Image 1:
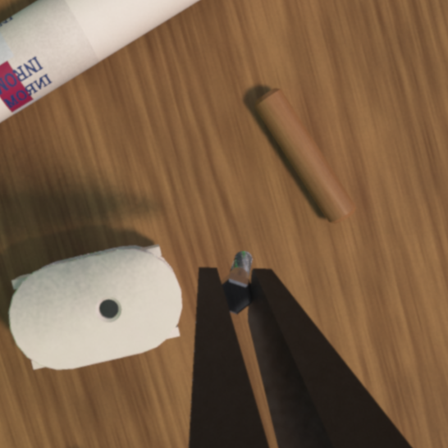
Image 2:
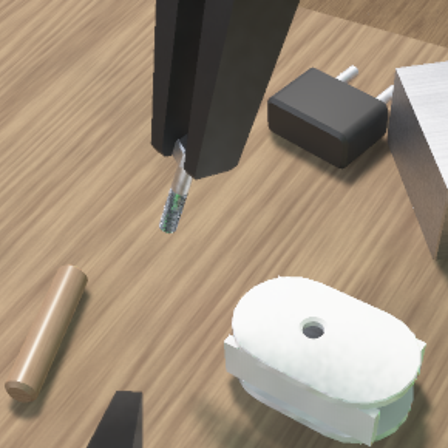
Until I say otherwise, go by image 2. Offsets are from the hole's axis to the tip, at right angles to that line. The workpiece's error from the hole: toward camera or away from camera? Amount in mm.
Away from camera, 17.2 mm.
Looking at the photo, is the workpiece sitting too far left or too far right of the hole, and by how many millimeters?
Too far left, 39.1 mm
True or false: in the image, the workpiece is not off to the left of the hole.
False
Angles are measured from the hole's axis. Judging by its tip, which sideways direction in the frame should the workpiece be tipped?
Right
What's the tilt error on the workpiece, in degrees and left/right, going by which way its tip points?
18.5° left
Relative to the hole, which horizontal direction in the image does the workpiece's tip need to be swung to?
Right
